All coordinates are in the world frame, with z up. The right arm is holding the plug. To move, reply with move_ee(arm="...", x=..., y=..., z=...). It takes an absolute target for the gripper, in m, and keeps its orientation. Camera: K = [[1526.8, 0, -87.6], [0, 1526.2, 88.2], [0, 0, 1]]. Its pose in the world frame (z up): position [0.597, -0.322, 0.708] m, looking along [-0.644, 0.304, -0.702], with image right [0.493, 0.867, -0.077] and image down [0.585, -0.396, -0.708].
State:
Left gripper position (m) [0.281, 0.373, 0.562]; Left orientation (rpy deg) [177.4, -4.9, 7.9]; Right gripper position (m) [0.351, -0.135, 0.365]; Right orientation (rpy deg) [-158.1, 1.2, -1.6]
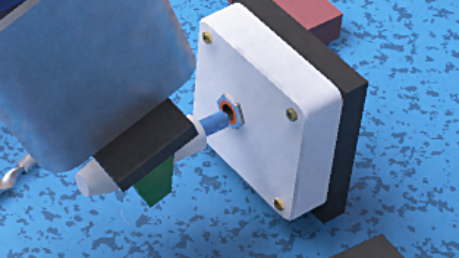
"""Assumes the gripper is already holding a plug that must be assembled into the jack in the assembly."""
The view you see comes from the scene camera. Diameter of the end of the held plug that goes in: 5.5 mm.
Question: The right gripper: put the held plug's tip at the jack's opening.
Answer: move_ee(arm="right", x=0.347, y=-0.130, z=0.361)
